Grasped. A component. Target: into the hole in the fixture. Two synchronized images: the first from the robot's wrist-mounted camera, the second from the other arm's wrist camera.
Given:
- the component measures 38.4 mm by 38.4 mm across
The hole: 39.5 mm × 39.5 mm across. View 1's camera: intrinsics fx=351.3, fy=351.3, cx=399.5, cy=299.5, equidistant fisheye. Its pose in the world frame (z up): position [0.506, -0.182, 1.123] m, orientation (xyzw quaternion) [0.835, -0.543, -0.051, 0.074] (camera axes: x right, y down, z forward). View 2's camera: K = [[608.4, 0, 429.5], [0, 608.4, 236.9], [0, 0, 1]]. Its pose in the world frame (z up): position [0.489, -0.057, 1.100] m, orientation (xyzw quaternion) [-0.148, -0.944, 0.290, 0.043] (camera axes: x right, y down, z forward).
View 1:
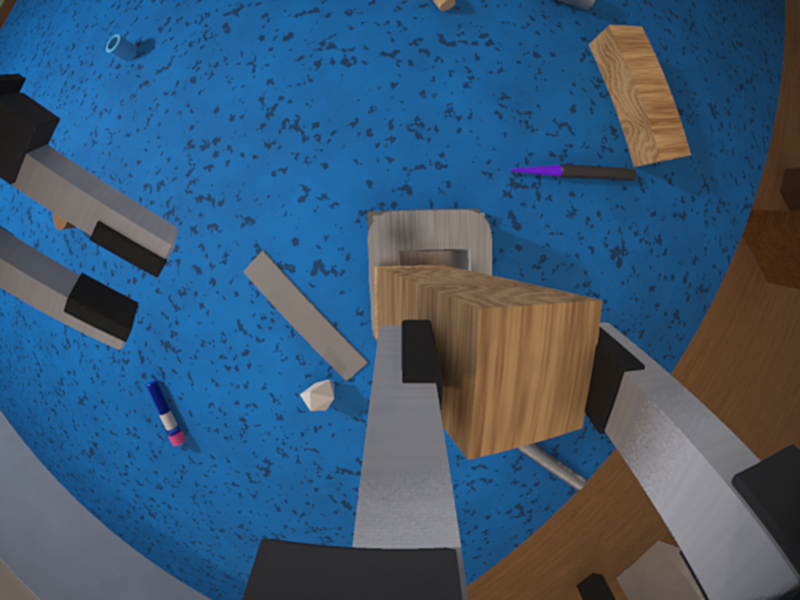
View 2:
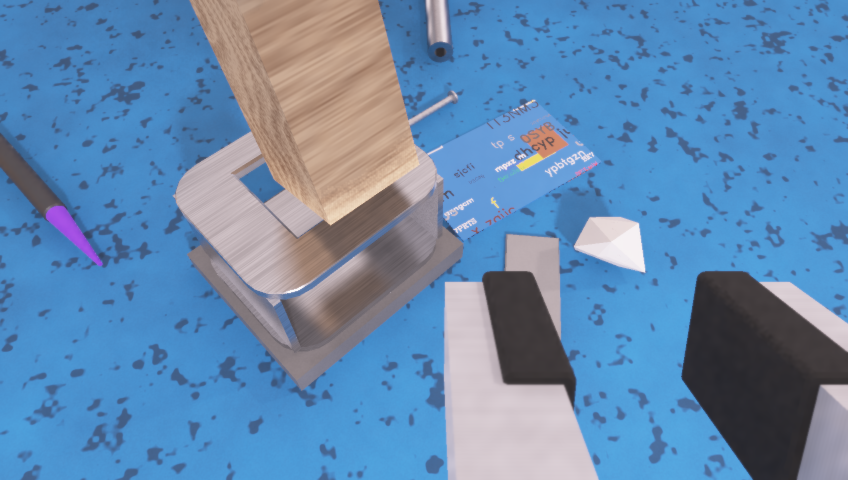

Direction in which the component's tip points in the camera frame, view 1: [-0.26, -0.17, 0.95]
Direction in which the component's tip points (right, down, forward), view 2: [0.18, 0.70, 0.69]
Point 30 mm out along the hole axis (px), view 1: [441, 294]

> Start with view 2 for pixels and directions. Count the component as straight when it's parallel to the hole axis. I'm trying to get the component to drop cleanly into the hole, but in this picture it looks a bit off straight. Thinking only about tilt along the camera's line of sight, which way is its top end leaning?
Away from the camera
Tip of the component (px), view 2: [345, 172]
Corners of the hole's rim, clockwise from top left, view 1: [399, 252], [468, 250], [469, 318], [402, 320]

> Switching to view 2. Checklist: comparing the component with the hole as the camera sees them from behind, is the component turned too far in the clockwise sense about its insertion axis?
Yes

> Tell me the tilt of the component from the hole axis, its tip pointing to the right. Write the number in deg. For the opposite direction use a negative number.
7

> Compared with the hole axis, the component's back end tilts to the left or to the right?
Left

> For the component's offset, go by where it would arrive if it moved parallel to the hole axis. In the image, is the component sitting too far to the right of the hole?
Yes

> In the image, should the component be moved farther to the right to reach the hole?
No
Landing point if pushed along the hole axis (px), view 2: [347, 187]

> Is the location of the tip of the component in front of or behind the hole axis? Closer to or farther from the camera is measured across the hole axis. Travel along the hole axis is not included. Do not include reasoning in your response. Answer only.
In front

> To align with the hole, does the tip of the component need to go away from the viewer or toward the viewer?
Away
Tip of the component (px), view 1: [409, 300]
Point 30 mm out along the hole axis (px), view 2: [292, 116]
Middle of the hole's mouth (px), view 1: [435, 285]
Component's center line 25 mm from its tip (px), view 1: [424, 309]
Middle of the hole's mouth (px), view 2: [308, 174]
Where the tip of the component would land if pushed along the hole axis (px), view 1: [409, 298]
